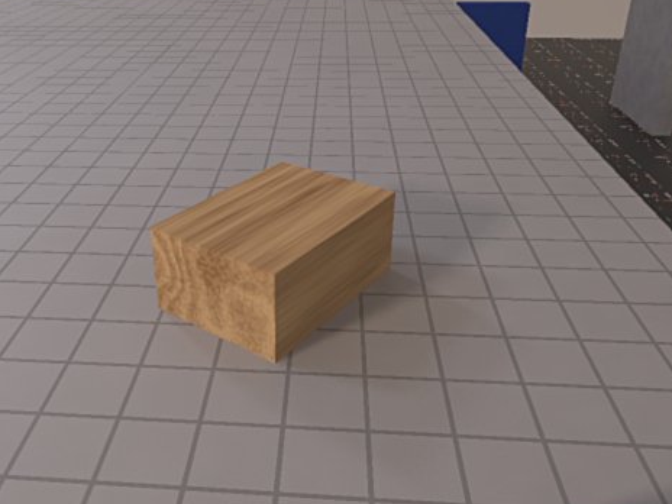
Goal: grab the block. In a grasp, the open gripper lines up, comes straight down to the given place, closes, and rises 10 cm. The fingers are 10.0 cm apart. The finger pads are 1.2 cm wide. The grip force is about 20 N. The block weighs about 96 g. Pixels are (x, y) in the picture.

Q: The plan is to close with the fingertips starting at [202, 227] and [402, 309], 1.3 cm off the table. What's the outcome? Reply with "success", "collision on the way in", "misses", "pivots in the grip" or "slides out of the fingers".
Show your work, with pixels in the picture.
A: Way in: clear.
The fingers overlap it by 2.2 cm from their tips.
Width at the pads: 5.7 cm
Once gripped, the pads press on it head-on.
Weight: about 96 g
Center of mass: [278, 249], 0.1 cm horizontally from the middle of where it's gripped
The pads can hold that.
Answer: success
